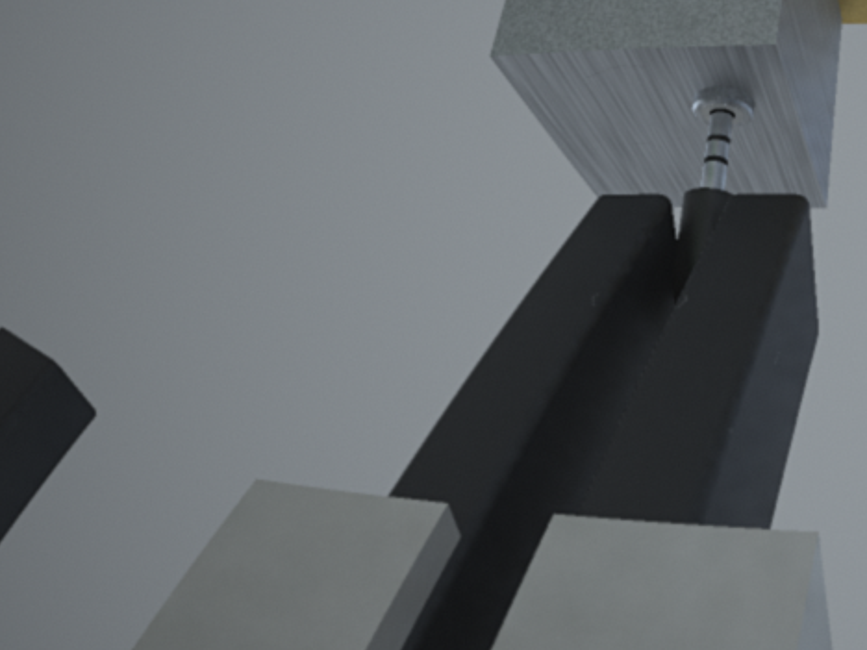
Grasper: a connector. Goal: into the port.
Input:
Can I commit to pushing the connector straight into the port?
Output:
Yes. It's lined up and straight, so push it straight in.
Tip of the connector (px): [722, 114]
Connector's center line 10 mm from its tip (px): [714, 174]
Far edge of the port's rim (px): [721, 120]
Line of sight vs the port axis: 61.4°
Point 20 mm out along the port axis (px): [706, 237]
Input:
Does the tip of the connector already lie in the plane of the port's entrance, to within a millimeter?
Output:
Yes
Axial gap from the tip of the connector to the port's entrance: 0.2 mm
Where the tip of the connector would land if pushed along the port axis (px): [722, 113]
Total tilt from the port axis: 0.0°
